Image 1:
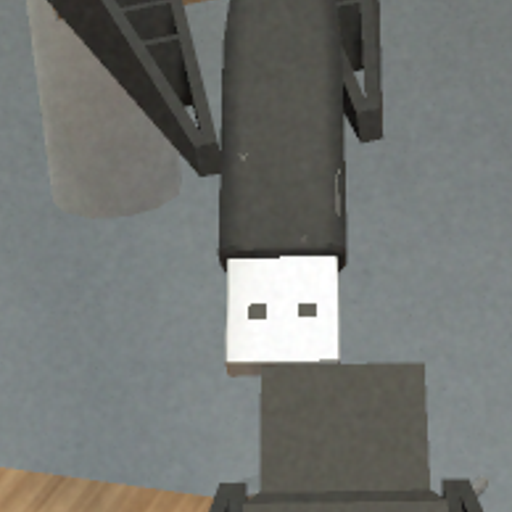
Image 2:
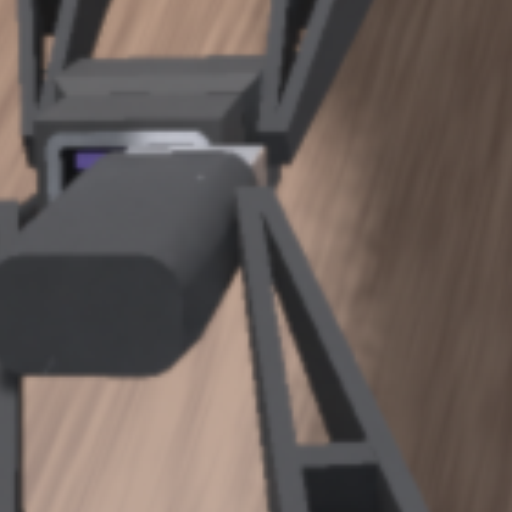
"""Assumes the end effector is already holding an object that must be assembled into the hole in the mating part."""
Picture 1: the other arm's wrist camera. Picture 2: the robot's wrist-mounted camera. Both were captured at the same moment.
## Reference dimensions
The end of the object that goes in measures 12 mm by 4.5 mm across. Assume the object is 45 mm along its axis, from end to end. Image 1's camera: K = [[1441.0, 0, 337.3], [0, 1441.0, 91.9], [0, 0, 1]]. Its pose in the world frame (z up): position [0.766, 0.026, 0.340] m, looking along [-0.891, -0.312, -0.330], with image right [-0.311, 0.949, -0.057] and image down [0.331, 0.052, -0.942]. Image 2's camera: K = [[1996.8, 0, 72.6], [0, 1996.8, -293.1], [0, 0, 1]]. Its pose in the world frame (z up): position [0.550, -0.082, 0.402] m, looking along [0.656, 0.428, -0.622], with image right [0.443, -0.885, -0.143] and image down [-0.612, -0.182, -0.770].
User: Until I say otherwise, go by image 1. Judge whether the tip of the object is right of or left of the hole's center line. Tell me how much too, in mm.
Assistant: left, 6 mm
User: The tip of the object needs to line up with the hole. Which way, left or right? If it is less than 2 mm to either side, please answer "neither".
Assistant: right
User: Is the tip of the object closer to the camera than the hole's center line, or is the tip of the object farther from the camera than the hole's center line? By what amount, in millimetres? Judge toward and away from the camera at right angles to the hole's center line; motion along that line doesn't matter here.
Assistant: 0 mm
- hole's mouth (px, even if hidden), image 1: [342, 378]
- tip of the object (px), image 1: [283, 369]
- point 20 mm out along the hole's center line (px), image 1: [339, 206]
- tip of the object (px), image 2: [197, 172]
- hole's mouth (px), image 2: [128, 172]
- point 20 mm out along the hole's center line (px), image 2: [77, 227]
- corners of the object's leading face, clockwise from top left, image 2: [127, 147], [265, 145], [268, 198], [130, 199]
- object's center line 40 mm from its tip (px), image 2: [101, 293]
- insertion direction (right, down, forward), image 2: [0.22, 0.02, 0.97]
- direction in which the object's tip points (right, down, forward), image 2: [0.22, 0.03, 0.98]
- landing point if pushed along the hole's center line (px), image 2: [199, 170]
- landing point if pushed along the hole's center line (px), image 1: [283, 379]
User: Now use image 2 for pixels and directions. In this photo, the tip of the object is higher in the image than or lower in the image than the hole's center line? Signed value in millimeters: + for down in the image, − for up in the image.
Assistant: -1
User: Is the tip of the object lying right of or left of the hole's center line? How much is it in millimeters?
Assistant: right, 6 mm
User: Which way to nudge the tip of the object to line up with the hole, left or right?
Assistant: left
